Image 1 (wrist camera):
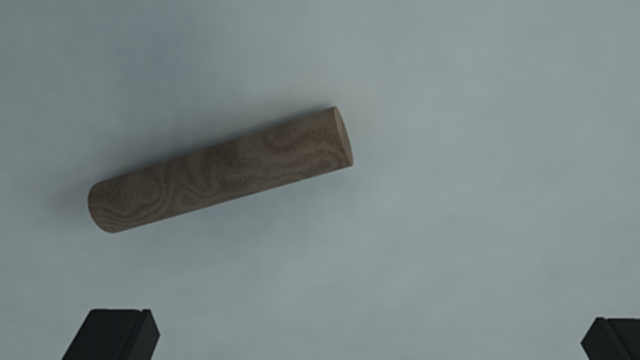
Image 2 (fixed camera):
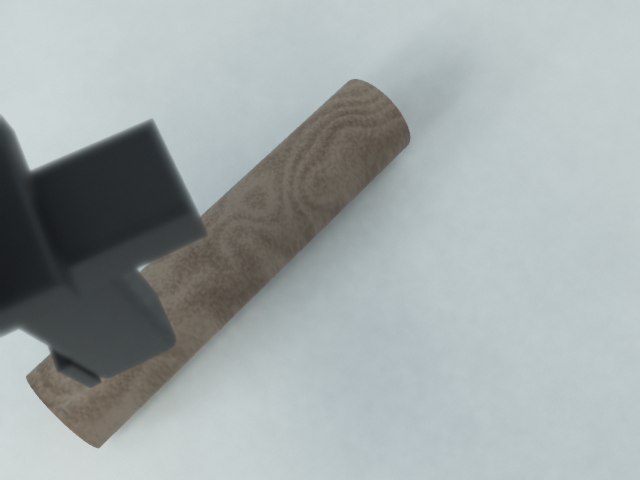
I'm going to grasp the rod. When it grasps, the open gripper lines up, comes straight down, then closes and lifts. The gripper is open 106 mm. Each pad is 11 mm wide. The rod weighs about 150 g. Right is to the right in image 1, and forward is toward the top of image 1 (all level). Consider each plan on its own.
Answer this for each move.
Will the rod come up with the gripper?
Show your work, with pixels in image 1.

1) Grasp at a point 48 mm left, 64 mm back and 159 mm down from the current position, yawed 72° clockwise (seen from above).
Open fingertips: (237, 103) and (299, 231)
Their height above the table: 36 mm
Way in: clear.
The fingers overlap it by 5 mm from their tips.
They meet a corner or a slope.
That's too steep for friction to hold.
Answer: No.

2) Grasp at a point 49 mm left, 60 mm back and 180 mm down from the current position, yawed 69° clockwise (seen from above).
Open fingertips: (238, 84) and (303, 207)
Their height above the table: 15 mm
Way in: clear.
The fingers overlap it by 26 mm from their tips.
Width at the pads: 40 mm
Once gripped, the pads press on it head-on.
Weight: about 150 g
Center of mass: (218, 174), 43 mm horizontally from the middle of where it's gripped
The pads can hold that.
Answer: Yes.

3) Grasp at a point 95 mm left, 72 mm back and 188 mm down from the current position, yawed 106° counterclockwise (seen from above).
Open fingertips: (180, 95) and (241, 214)
Their height above the table: 7 mm
Way in: clear.
The fingers overlap it by 34 mm from their tips.
Width at the pads: 40 mm
Once gripped, the pads press on it head-on.
Weight: about 150 g
Center of mass: (218, 174), 6 mm horizontally from the middle of where it's gripped
The pads can hold that.
Answer: Yes.

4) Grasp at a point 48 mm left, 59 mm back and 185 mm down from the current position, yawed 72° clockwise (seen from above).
Open fingertips: (246, 78) and (301, 203)
Their height above the table: 9 mm
Way in: clear.
The fingers overlap it by 32 mm from their tips.
Width at the pads: 40 mm
Once gripped, the pads press on it head-on.
Weight: about 150 g
Center of mass: (218, 174), 44 mm horizontally from the middle of where it's gripped
The pads can hold that.
Answer: Yes.

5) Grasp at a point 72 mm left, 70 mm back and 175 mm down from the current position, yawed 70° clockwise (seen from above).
Open fingertips: (203, 102) and (271, 221)
Their height above the table: 19 mm
Way in: clear.
The fingers overlap it by 22 mm from their tips.
Width at the pads: 40 mm
Once gripped, the pads press on it head-on.
Weight: about 150 g
Center of mass: (218, 174), 17 mm horizontally from the middle of where it's gripped
The pads can hold that.
Answer: Yes.

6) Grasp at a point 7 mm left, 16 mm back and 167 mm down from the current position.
Open fingertips: (248, 102) and (422, 103)
Their height above the table: 28 mm
Way in: clear.
Between the pads: nothing. They close 4 mm to the side of it.
Answer: No.

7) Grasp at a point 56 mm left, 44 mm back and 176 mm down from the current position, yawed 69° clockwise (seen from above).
Open fingertips: (221, 61) and (292, 193)
Their height above the table: 18 mm
Way in: clear.
The fingers overlap it by 23 mm from their tips.
Width at the pads: 40 mm
Once gripped, the pads press on it head-on.
Weight: about 150 g
Center of mass: (218, 174), 42 mm horizontally from the middle of where it's gripped
The pads can hold that.
Answer: Yes.

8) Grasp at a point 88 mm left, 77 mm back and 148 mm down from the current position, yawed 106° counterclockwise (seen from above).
Open fingertips: (173, 130) and (241, 254)
Their height above the table: 47 mm
Way in: clear.
Between the pads: nothing. They close 6 mm short of it.
Answer: No.
